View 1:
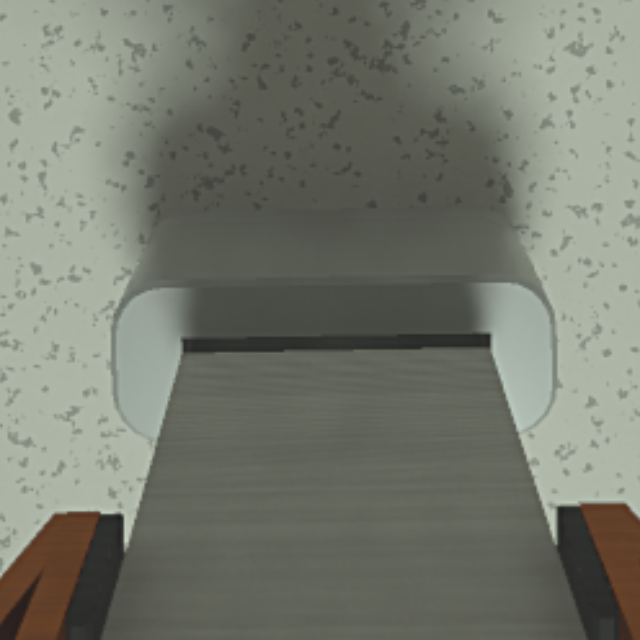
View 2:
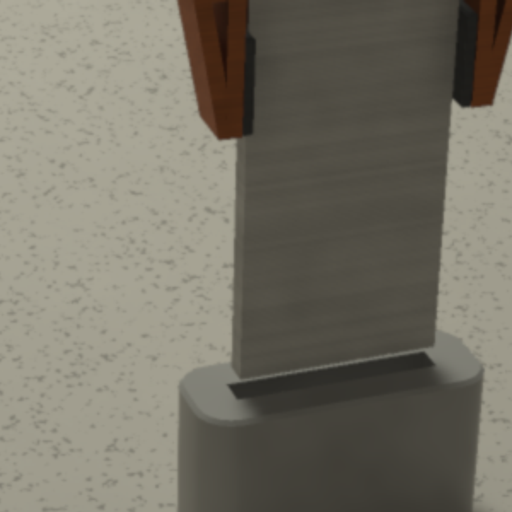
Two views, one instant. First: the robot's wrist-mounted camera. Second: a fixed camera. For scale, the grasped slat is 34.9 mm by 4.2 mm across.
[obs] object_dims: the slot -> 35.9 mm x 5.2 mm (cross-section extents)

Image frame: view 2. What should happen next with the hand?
It's lined up and straight, so guide it straight in.
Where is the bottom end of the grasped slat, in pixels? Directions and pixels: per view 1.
(336, 368)
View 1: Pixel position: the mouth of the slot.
(336, 357)
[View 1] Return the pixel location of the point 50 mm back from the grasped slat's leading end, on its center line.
(341, 596)
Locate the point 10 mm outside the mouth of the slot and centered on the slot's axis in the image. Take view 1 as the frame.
(337, 391)
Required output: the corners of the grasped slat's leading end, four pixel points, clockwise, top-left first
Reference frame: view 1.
(181, 352), (490, 347), (490, 383), (182, 389)
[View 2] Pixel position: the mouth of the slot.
(332, 374)
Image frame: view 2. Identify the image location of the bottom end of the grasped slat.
(334, 357)
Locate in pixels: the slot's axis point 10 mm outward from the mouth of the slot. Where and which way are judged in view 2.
(335, 323)
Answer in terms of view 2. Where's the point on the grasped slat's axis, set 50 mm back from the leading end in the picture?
(347, 87)
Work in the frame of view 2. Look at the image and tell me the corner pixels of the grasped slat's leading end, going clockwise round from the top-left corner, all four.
(231, 368), (424, 335), (434, 347), (240, 380)
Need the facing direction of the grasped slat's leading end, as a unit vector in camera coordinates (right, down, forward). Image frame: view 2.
[-0.10, 0.84, 0.53]
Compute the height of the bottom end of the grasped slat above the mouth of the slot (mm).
3.4 mm
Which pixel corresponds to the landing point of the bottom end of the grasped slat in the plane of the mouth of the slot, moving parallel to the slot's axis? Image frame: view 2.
(333, 375)
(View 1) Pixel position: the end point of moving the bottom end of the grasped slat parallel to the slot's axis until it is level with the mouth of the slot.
(336, 357)
